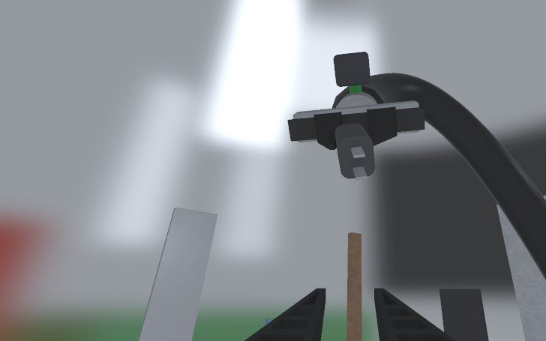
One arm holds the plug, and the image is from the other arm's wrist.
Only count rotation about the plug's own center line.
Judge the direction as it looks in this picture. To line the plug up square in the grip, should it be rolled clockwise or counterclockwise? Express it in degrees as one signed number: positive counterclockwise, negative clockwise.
0
